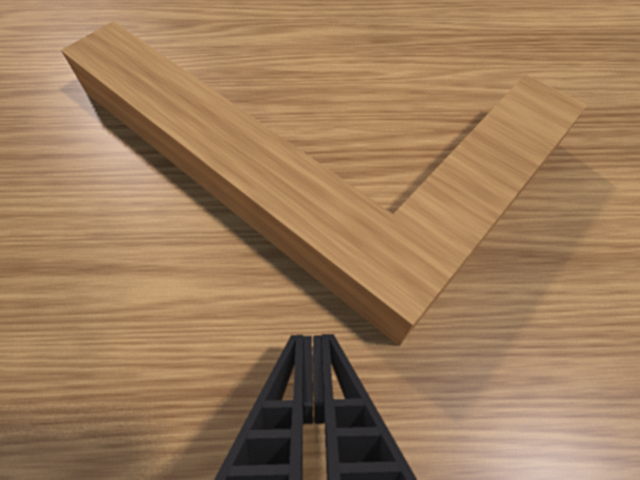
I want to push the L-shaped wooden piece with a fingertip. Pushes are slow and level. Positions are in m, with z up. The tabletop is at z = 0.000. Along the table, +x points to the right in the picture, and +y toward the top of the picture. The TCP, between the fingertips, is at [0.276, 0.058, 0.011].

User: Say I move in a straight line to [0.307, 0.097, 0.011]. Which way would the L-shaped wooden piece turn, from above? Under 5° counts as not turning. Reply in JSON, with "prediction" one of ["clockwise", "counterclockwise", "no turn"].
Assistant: {"prediction": "counterclockwise"}

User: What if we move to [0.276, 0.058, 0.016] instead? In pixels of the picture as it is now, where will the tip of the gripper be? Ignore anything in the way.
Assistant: [312, 338]

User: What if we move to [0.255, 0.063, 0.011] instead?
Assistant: [232, 323]

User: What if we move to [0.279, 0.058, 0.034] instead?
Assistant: [325, 315]
